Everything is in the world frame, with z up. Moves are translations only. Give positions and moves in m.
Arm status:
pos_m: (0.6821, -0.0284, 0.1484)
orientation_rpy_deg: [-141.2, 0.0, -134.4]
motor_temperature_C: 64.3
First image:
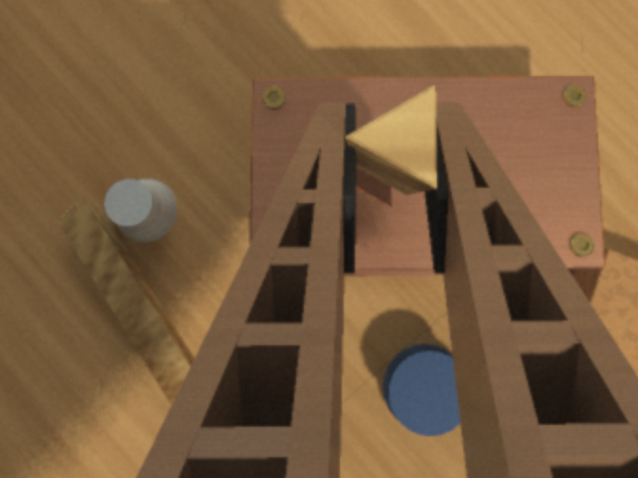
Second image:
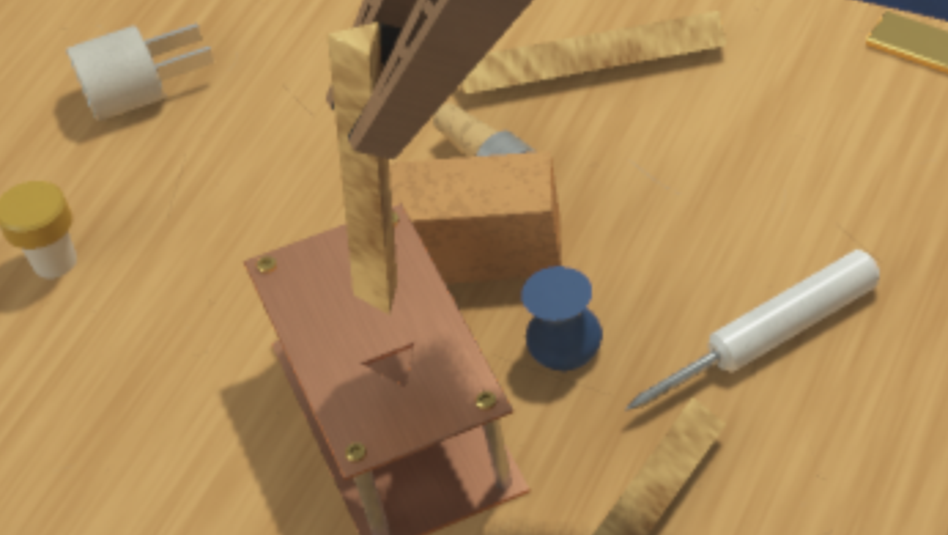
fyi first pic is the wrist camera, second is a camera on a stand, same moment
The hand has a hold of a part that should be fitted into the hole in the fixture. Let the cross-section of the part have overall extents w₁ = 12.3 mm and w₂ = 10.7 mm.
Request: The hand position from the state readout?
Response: (0.6821, -0.0284, 0.1484)
